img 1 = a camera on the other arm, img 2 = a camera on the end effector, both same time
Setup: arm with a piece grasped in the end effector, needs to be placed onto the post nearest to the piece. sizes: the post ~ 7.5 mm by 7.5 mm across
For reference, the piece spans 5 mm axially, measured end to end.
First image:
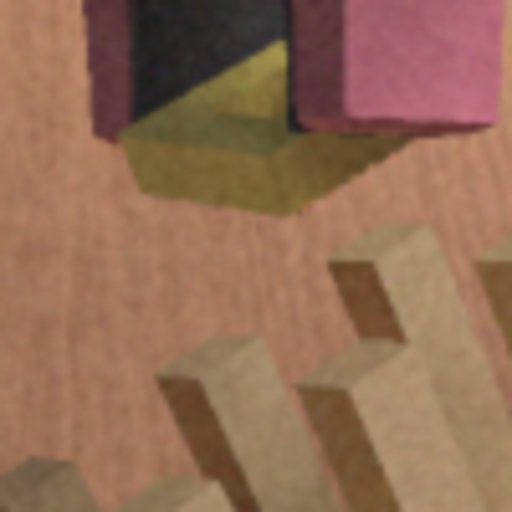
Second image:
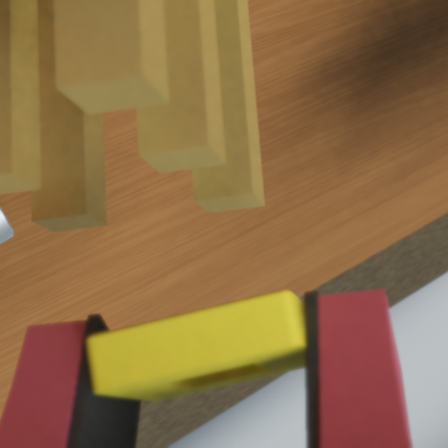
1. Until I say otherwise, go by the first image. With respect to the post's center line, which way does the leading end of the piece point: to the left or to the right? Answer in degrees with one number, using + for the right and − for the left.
-5
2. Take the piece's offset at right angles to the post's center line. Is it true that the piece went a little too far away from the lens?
No
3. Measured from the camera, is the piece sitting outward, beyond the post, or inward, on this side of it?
Inward
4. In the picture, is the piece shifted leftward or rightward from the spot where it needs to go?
It's shifted rightward.
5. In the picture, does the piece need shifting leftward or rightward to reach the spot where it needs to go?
It needs shifting leftward.
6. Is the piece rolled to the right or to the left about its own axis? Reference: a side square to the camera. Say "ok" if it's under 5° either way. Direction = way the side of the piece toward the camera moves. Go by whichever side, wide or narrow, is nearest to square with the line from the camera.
Right
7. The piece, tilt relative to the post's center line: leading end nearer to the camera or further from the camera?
Further
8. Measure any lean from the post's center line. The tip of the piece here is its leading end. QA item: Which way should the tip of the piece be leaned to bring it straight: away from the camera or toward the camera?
The tip should be leaned 6° toward the camera.
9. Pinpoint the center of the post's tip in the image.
x=353, y=363
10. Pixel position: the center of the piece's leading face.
x=301, y=151
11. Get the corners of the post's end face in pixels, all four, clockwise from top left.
x=293, y=384, x=357, y=340, x=413, y=342, x=348, y=388
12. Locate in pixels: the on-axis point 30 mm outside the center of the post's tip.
x=203, y=21
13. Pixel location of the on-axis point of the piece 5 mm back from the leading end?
x=282, y=92
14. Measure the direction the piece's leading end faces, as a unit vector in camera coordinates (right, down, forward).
[0.26, 0.82, 0.51]
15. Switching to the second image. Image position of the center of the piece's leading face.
x=210, y=324
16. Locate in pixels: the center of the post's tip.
x=183, y=159
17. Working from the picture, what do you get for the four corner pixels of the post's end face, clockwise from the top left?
x=138, y=155, x=208, y=145, x=226, y=164, x=160, y=173
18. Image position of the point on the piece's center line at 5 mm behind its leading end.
x=220, y=374
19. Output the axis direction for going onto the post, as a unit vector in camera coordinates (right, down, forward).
[-0.07, -0.96, 0.28]
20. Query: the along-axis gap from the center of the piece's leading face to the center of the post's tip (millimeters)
18 mm
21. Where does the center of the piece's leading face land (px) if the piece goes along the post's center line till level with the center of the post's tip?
x=199, y=152
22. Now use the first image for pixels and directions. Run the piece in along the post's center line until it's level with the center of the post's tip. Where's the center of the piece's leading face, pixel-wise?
x=387, y=352
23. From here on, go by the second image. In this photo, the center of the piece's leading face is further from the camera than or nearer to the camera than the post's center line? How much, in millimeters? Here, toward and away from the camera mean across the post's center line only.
Nearer, 3 mm
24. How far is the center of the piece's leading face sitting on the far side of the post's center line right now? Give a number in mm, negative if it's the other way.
-3
